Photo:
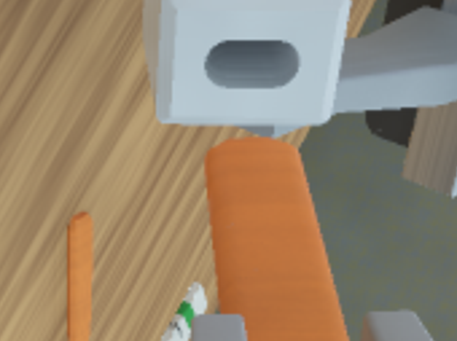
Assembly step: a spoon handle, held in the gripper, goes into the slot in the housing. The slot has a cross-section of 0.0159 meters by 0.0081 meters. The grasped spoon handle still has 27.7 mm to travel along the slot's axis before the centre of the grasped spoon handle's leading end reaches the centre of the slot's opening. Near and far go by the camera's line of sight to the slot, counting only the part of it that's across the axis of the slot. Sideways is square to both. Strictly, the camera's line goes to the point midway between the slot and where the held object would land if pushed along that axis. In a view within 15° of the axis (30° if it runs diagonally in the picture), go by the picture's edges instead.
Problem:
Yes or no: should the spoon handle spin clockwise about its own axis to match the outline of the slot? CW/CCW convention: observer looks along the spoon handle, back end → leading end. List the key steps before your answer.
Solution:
Across its leading end, its midline runs from (221, 149) to (277, 147)
Matched to the slot, that would run from (221, 147) to (277, 149)
So it's rolled about 3° counterclockwise
Answer: yes

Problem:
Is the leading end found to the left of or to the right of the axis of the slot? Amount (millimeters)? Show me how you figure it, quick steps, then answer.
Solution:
Leading end at (249, 148), slot at (252, 64)
Gap along the axis ≈ 27.7 mm
Pushed straight in, it lands at (224, 72)
Its miss has a component of 28.7 px left
Scale that way ≈ 6.17 px/mm
Offset = 28.7 / 6.17 = 4.7 mm
Answer: 4.7 mm left

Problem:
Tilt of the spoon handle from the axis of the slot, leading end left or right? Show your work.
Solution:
Leading end at (249, 148)
30 mm back along its center line: (271, 265)
If it were straight, that would be at (285, 261)
The difference has a component of 15.4 px left
At about 8.37 px/mm, that's 15.4 / 8.37 = 1.8 mm
Its back end leans asin(1.8 / 30) = 3° that way, so its leading end points right
Answer: right
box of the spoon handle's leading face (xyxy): [221, 137, 277, 159]
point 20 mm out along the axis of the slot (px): (272, 116)
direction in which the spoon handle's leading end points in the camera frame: [0.01, -0.66, 0.75]
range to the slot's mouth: 17.1 cm
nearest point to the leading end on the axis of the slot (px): (281, 139)
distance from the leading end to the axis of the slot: 4.7 mm
